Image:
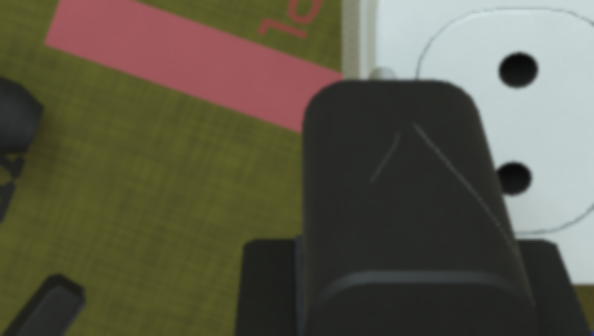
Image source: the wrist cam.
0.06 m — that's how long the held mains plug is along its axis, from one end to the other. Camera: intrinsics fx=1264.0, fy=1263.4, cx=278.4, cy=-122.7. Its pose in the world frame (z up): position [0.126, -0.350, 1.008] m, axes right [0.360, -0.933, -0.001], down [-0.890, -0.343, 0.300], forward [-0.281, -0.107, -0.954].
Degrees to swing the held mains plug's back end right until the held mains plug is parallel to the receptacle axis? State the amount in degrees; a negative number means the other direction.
+1
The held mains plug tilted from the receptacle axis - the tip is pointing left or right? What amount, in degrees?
1° right
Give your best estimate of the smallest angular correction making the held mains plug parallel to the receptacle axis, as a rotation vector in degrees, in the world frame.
[0, 1, 0]
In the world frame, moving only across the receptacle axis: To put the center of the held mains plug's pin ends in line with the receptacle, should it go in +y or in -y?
-y
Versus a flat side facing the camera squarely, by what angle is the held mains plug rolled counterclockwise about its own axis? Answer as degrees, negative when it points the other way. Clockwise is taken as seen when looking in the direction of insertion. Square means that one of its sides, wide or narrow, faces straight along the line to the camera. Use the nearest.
-8
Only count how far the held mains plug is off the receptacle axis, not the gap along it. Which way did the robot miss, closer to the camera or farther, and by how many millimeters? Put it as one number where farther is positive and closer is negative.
-7 mm
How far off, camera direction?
7 mm too close to the camera.
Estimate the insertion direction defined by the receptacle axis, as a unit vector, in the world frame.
[0.00, 0.00, -1.00]
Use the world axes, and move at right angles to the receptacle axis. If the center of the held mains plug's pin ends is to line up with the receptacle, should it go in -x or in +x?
+x
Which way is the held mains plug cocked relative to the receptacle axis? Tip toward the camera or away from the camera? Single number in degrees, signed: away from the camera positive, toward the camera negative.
-1
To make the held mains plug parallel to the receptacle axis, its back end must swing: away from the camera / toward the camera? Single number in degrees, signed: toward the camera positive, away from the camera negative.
+1
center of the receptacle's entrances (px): (515, 125)
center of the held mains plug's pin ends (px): (380, 134)
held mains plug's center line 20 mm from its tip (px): (390, 208)
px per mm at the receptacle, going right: 6.4
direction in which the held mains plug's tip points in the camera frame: [0.01, -0.32, 0.95]
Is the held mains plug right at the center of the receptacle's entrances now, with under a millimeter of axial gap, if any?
no
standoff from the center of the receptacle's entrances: 5 mm
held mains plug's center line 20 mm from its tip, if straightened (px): (392, 205)
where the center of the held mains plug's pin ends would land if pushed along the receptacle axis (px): (378, 117)
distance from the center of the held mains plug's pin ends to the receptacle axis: 22 mm
